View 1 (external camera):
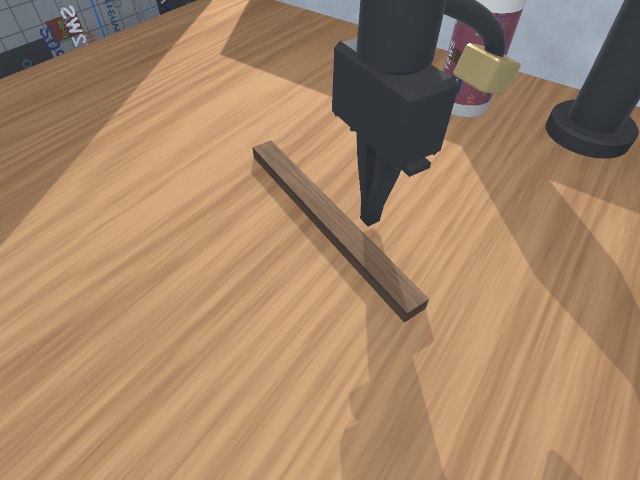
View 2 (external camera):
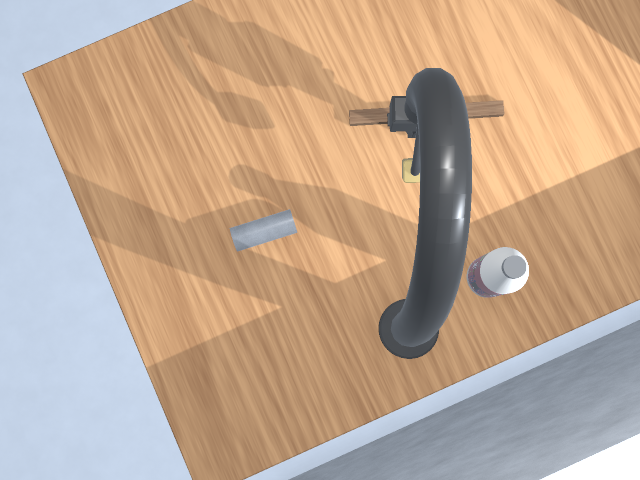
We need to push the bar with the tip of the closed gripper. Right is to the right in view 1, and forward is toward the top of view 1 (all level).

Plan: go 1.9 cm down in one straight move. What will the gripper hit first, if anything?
The table
